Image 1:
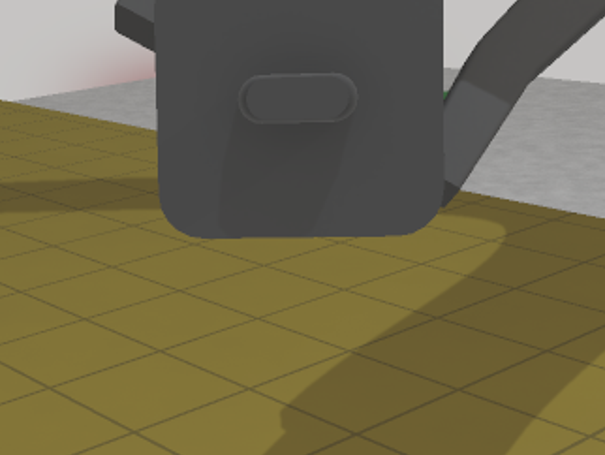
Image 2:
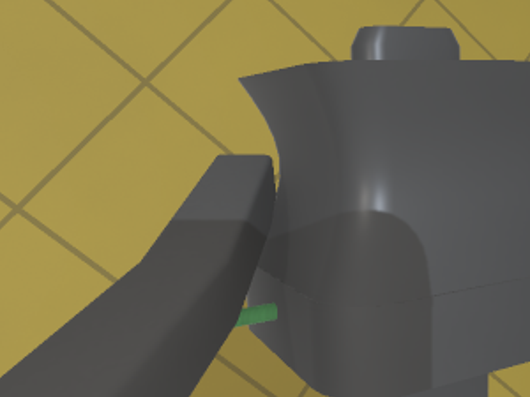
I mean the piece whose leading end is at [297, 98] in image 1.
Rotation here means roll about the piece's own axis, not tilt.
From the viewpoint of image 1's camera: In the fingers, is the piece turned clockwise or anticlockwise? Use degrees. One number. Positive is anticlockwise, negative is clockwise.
+30

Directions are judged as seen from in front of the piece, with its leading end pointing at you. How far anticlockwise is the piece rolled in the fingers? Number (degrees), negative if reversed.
+30
